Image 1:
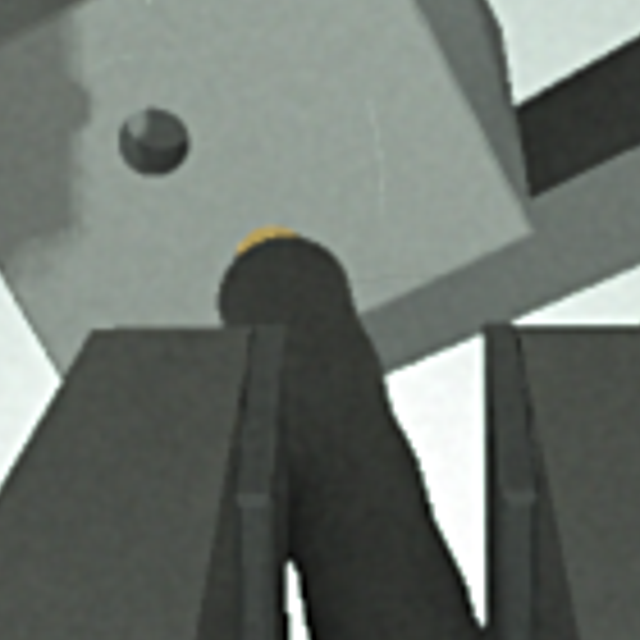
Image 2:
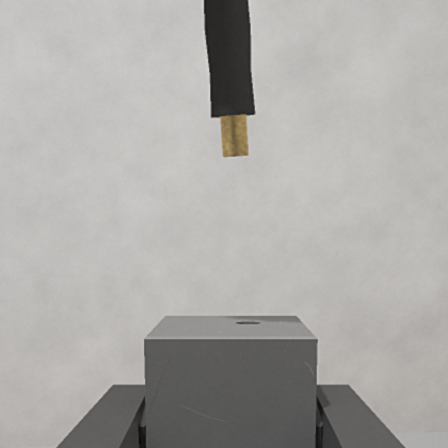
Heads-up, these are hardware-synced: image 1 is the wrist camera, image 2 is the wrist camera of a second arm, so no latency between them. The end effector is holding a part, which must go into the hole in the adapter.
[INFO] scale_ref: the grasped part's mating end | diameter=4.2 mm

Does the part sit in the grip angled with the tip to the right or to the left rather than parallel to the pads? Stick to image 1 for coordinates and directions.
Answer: Left

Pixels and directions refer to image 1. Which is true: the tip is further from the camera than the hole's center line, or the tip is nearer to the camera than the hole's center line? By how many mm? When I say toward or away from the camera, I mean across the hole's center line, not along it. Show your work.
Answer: Image 1: tip at (271, 261), hole at (153, 142)
Image 2: tip at (235, 156), hole at (248, 323)
Let g be the gap along the axis, d the offset away from image 1's camera, and s the offset to the right in image 1
s ≈ 7.9 mm
In image 1 it looks 4.7 mm out along the axis: 0.3 g + 0.95 d - 0.07 s = 4.7
In image 2 it looks 26.3 mm out along the axis: 0.99 g + 0.06 d - 0.09 s = 26.3
Solving: g = 27.5 mm, d = -3.1 mm
So: 3.1 mm nearer
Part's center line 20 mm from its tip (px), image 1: (317, 399)
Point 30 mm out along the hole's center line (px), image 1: (114, 306)
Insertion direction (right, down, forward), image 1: [-0.01, -0.34, 0.94]
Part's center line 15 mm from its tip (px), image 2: (229, 52)
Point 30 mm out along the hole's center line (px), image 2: (249, 146)
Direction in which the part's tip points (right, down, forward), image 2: [0.07, 0.95, 0.31]
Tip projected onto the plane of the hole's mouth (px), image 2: (235, 328)
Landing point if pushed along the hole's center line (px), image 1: (286, 117)

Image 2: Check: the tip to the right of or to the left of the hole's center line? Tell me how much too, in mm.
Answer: 2.2 mm left

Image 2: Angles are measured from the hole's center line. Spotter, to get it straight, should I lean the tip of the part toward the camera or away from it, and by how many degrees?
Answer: Toward the camera, 7°

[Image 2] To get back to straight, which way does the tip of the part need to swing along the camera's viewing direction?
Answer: Toward the camera
